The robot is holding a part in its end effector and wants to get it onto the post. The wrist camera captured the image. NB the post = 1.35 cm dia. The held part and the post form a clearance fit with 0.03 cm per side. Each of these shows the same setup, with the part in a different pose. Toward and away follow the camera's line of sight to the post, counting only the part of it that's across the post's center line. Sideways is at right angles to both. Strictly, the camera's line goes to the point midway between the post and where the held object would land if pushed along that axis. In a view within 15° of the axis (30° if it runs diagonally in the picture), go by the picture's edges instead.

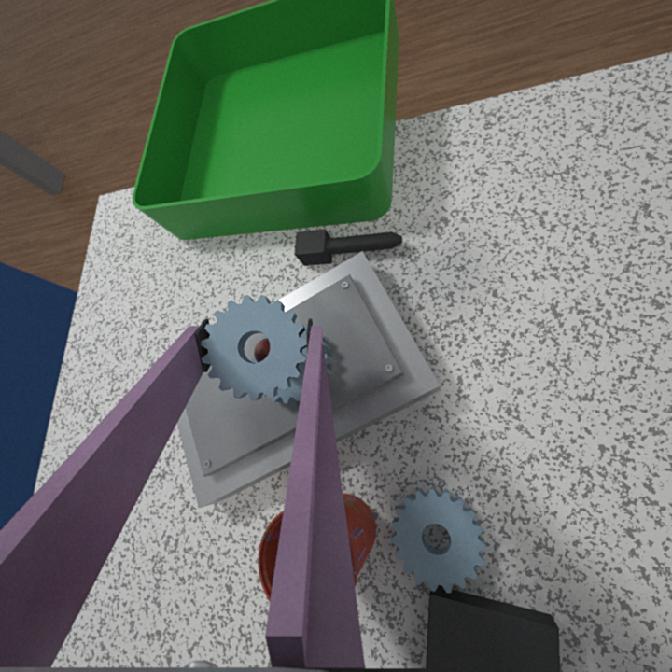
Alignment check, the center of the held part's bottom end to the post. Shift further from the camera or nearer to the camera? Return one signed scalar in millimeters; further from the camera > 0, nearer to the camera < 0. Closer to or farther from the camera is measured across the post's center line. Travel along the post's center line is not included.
+2
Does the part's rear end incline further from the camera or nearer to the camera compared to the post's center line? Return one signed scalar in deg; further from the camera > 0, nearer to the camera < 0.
-20
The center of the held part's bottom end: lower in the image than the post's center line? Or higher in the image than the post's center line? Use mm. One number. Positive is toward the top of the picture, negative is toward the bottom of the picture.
0
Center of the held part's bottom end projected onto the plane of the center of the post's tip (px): (267, 352)
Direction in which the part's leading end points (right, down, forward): [0.00, 0.09, 1.00]

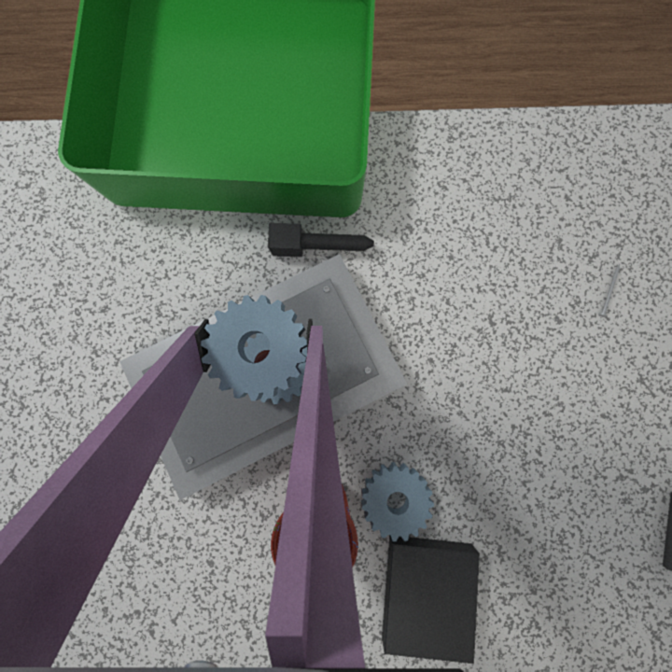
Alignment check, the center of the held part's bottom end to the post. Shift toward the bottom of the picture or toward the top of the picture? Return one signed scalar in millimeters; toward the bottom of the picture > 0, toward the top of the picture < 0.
+6
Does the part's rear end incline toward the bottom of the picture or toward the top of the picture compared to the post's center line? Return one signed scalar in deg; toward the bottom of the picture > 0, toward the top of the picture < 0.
+1
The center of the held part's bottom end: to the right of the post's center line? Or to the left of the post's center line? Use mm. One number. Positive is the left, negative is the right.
0
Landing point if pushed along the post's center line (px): (266, 350)
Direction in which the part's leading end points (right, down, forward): [0.00, 0.09, 1.00]

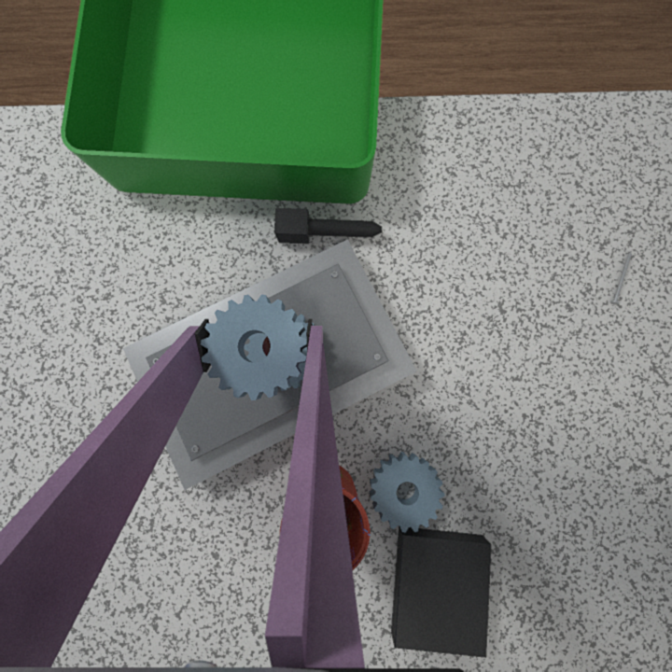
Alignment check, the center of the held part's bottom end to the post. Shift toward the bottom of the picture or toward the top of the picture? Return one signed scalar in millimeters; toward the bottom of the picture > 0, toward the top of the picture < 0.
-2
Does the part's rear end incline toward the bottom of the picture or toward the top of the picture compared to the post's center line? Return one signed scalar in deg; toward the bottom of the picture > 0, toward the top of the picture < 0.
0
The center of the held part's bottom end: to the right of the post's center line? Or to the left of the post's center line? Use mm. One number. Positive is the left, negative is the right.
+5
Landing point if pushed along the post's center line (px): (264, 350)
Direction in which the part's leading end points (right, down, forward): [-0.01, 0.11, 0.99]

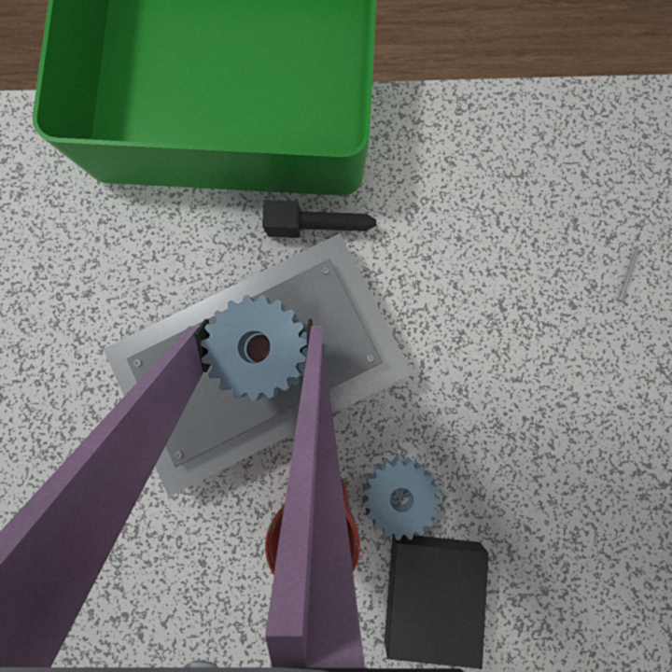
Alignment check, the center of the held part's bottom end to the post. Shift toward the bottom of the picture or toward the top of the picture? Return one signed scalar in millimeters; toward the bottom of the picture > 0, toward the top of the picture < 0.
0
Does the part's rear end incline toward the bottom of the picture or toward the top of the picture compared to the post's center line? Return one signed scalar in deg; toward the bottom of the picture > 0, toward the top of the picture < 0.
0
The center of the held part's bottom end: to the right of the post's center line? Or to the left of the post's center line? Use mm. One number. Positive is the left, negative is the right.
0
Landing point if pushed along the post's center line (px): (259, 348)
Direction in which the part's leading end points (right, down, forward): [0.00, 0.09, 1.00]

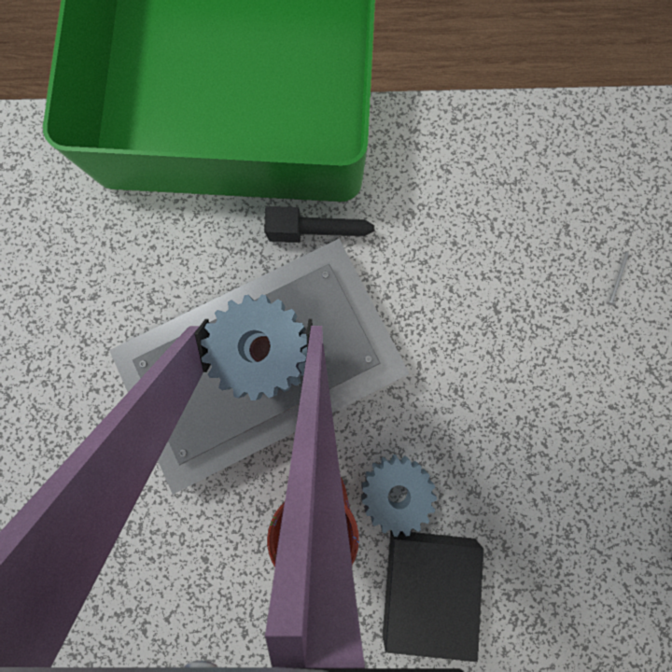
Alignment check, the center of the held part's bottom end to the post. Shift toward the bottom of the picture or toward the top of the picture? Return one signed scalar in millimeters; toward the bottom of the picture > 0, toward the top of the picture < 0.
0
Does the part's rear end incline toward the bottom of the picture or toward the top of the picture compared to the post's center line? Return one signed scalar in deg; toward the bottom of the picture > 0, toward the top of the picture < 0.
-1
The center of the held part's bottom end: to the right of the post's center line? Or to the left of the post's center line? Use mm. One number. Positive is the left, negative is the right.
0
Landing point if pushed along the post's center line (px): (262, 349)
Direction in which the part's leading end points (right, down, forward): [-0.01, 0.11, 0.99]

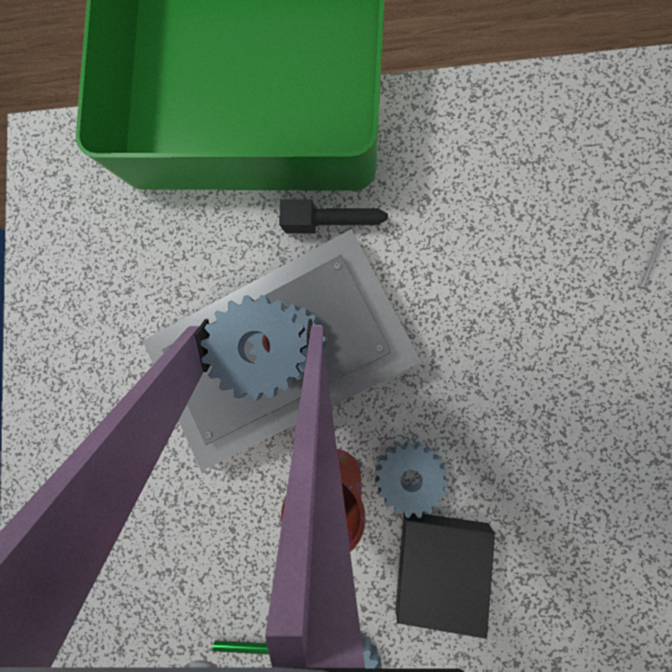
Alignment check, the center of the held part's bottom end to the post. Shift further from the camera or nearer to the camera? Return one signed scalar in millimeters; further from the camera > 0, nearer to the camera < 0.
-1
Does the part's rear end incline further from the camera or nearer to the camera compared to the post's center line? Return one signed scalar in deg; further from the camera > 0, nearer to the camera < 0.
-5
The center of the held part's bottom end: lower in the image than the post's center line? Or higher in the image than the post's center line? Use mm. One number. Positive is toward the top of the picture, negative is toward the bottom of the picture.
-4
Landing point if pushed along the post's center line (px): (270, 348)
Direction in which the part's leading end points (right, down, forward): [0.00, 0.09, 1.00]

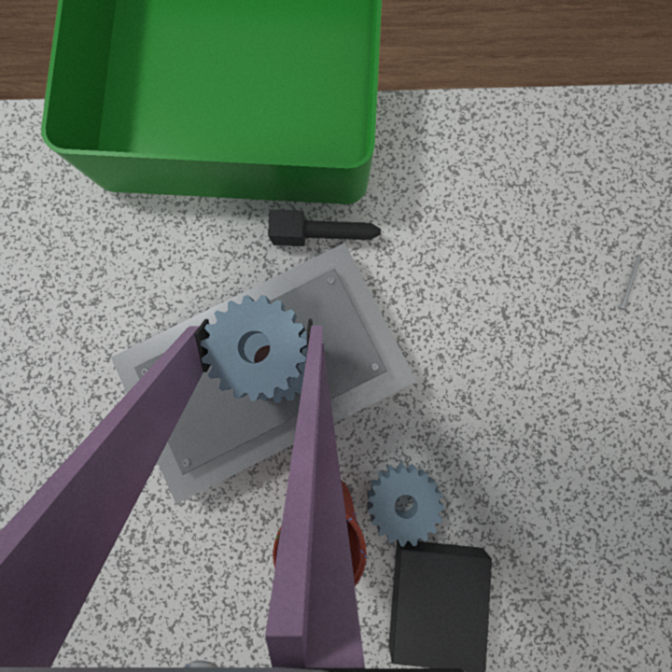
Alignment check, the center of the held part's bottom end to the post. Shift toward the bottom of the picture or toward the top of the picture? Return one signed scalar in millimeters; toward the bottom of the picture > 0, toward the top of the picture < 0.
+5
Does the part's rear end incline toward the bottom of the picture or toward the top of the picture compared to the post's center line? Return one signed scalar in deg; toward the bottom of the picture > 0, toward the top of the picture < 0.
0
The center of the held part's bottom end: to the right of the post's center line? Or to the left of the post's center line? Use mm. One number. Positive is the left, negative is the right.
+3
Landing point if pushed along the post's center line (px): (261, 348)
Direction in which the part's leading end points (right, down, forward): [0.00, 0.09, 1.00]

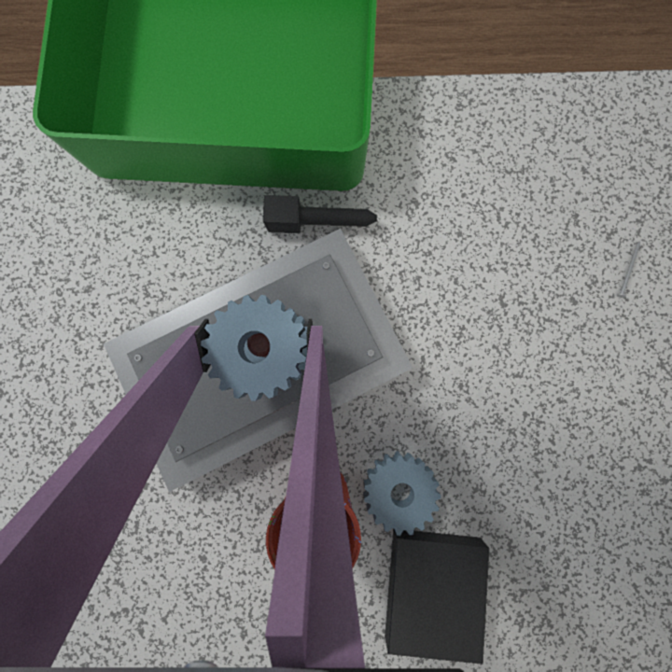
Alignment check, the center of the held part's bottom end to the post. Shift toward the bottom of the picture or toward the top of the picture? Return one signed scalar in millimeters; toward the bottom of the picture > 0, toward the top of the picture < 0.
-3
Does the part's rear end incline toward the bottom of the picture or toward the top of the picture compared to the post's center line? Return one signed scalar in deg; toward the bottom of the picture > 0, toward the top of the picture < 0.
0
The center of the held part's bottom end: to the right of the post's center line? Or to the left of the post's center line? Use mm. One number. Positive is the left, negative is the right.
0
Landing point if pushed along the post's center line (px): (259, 348)
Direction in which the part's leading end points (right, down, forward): [0.00, 0.09, 1.00]
